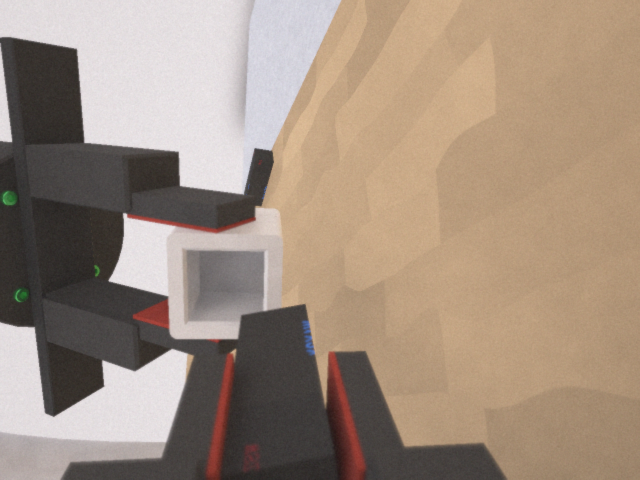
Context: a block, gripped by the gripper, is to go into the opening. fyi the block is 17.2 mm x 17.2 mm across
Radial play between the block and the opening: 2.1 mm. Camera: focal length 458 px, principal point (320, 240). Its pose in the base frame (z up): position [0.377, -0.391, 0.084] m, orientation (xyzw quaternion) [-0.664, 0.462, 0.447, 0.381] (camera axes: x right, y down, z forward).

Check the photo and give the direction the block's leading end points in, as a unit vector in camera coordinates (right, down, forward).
[-0.11, -0.26, 0.96]
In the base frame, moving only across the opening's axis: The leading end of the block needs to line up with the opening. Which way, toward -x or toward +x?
+x
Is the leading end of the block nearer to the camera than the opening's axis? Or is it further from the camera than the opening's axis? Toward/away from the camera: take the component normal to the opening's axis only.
further
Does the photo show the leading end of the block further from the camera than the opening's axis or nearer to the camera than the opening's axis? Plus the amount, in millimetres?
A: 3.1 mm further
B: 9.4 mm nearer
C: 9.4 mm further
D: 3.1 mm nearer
C
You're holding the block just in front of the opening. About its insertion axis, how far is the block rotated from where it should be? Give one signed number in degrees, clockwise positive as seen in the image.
-11°
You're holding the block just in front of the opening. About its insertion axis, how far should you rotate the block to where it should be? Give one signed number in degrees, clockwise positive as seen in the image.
+11°
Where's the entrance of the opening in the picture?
(225, 288)
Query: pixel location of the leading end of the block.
(278, 338)
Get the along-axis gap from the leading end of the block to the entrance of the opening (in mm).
9.9
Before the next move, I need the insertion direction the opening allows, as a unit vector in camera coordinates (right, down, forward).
[-0.11, -0.26, 0.96]
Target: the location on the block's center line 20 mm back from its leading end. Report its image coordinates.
(280, 378)
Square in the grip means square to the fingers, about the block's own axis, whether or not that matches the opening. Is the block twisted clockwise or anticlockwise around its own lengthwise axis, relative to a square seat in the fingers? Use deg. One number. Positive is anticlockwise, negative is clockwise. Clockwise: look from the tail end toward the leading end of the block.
10
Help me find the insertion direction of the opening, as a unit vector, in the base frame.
[0.00, 0.98, -0.17]
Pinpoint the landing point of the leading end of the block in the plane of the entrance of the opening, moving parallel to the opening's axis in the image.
(278, 322)
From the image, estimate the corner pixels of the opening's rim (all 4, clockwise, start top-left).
(185, 251), (264, 252), (263, 322), (187, 322)
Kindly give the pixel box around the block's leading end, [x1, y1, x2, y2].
[241, 303, 314, 371]
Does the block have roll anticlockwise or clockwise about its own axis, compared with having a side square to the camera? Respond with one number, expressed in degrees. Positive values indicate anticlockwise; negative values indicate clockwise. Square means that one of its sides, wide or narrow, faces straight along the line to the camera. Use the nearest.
7
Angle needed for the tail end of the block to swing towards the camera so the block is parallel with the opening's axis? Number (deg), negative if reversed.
0
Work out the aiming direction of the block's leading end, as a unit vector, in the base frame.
[0.00, 0.98, -0.17]
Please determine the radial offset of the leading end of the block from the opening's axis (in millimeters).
18.3
